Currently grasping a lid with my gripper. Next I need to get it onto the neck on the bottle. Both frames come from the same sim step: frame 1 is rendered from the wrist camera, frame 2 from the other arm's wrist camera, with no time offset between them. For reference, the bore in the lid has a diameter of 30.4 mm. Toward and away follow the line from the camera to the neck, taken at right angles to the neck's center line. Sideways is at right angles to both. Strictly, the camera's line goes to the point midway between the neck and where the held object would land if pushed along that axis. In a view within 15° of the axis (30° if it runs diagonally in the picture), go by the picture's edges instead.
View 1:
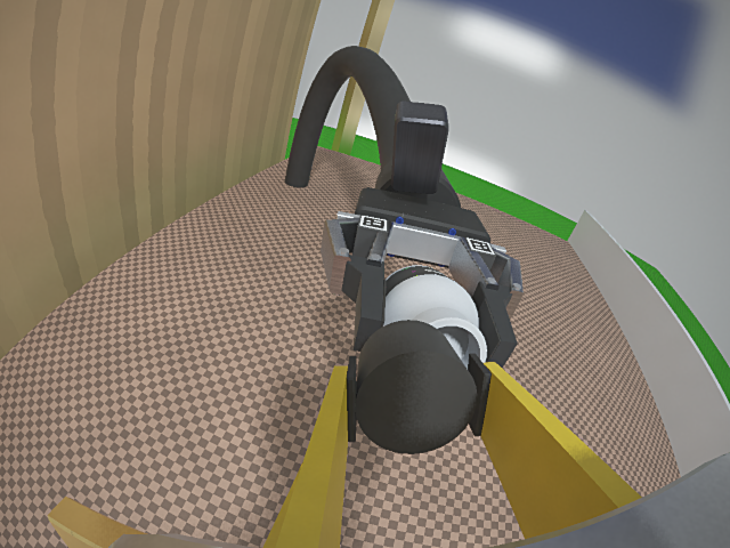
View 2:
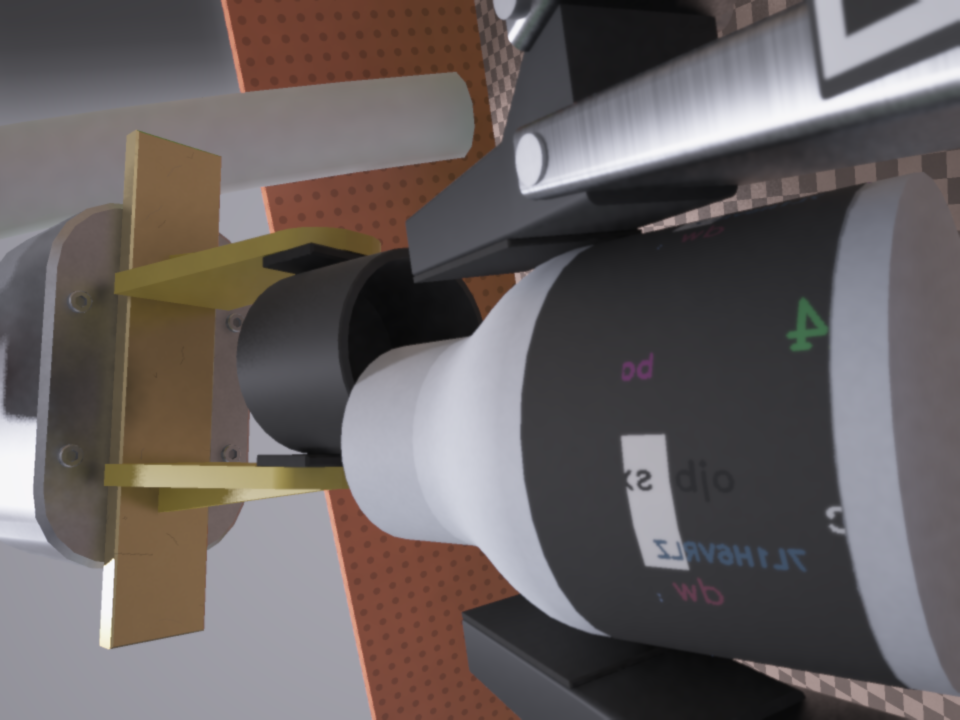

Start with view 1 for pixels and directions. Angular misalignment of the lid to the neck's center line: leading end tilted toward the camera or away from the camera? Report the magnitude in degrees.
0°
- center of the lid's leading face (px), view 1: [406, 365]
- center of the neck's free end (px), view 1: [447, 358]
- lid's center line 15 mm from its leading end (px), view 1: [411, 385]
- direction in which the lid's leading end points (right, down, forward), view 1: [0.01, -0.15, 0.99]
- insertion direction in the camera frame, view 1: [0.00, -0.15, 0.99]
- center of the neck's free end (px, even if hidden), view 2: [414, 441]
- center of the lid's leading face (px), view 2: [422, 350]
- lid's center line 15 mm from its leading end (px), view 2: [362, 357]
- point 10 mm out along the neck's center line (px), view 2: [373, 442]
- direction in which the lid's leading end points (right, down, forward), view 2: [0.75, -0.08, -0.66]
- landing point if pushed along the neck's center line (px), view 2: [423, 350]
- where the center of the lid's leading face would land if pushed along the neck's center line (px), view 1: [406, 365]
